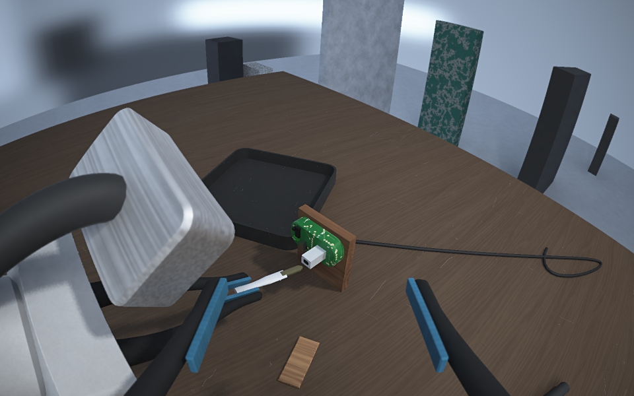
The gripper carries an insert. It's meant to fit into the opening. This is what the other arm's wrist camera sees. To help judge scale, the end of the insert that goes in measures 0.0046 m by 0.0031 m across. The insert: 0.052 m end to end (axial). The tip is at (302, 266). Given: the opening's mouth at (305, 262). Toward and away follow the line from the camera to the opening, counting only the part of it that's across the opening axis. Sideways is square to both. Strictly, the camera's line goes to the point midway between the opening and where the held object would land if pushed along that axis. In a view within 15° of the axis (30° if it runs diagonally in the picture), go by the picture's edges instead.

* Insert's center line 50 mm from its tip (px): (238, 291)
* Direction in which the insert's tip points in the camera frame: [0.80, -0.22, 0.56]
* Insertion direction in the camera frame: [0.70, -0.38, 0.60]
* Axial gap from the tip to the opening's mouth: 3.1 mm
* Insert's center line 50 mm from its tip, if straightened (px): (245, 304)
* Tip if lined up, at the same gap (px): (302, 264)
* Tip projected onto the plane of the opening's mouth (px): (305, 264)

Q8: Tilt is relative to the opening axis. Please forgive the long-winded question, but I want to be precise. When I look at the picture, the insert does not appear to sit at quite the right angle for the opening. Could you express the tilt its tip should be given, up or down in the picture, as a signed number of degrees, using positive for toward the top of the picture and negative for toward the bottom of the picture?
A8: +11°

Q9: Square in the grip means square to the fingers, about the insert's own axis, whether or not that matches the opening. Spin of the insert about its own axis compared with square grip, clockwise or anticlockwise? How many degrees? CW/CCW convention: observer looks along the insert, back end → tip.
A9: Hard to tell from this view: somewhere between 28° clockwise and 44° anticlockwise. I'd look again from closer, or from another side.

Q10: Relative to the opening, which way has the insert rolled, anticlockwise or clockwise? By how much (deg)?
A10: Hard to tell from this view: somewhere between 32° clockwise and 39° anticlockwise. I'd look again from closer, or from another side.

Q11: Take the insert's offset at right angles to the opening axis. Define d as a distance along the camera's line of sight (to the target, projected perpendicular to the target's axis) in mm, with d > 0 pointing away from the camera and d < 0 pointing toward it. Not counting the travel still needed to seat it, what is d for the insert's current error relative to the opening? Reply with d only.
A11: 2.9

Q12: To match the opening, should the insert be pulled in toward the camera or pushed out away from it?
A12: Pulled in
